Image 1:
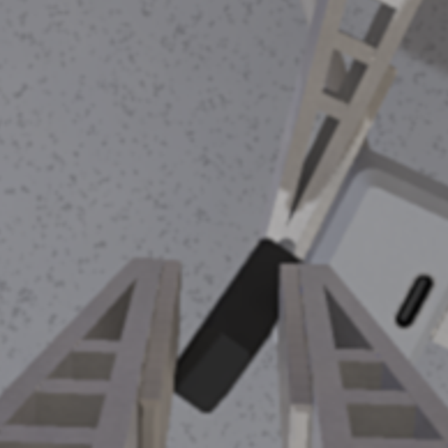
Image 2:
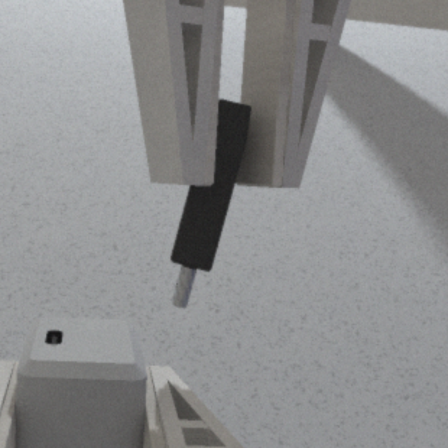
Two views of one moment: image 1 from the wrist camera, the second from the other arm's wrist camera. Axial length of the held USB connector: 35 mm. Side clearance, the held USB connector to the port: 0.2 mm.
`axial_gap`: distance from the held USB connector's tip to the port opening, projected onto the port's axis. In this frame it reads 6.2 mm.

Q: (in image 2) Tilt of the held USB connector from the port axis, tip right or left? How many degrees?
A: 12° left
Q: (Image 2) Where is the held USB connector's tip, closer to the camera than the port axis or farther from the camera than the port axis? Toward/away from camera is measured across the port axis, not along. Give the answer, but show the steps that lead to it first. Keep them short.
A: Image 2: tip at (178, 305), port at (54, 337)
Image 1: tip at (275, 262), port at (414, 301)
Let g be the gap along the axis, d the offset away from image 2's camera, and s the offset to the right in image 2
s ≈ 21.2 mm
In image 2 it looks 6.1 mm out along the axis: 0.96 g + 0.29 d - 0.03 s = 6.1
In image 1 it looks -14.5 mm across the axis (right is positive): -0.81 d - 0.59 s = -14.5
Solving: g = 6.3 mm, d = 2.5 mm
=> Farther
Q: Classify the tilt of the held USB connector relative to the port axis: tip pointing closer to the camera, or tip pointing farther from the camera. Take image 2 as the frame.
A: Closer
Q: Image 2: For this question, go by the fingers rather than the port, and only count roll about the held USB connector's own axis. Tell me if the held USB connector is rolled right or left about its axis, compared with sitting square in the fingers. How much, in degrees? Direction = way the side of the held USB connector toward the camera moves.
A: 30° left
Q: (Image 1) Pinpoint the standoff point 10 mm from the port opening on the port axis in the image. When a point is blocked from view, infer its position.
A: (426, 327)
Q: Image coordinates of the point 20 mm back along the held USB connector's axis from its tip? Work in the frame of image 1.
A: (241, 318)
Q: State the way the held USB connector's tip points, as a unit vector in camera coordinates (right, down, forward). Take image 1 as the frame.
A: [0.23, -0.22, 0.95]
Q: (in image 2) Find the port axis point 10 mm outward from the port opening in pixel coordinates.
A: (55, 280)
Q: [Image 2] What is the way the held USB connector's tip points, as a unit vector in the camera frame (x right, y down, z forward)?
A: [-0.25, 0.96, 0.07]
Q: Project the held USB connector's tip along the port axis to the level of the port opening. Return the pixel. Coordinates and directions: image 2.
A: (176, 339)
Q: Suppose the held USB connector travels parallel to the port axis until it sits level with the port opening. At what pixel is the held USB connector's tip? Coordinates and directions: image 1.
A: (273, 248)
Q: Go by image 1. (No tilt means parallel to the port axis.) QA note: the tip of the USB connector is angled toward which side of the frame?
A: Right
